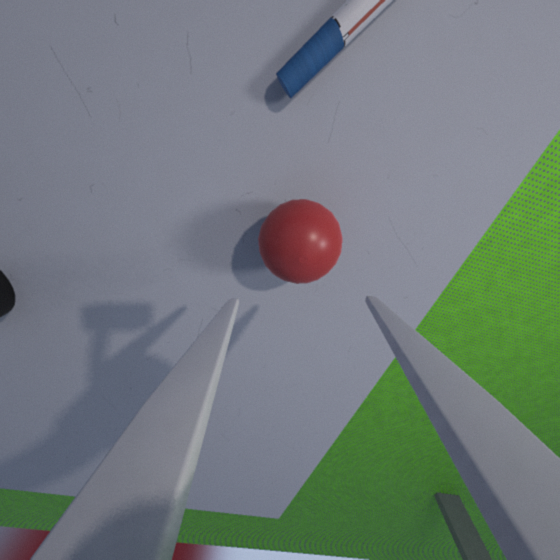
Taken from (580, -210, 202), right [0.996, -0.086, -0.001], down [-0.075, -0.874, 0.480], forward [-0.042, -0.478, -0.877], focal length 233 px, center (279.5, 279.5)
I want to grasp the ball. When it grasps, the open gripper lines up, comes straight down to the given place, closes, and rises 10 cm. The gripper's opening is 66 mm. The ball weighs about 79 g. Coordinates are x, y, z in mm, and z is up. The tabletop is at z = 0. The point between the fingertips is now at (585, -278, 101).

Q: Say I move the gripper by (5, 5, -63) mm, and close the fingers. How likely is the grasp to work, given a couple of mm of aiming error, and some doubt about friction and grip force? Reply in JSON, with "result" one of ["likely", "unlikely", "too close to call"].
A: {"result": "likely"}
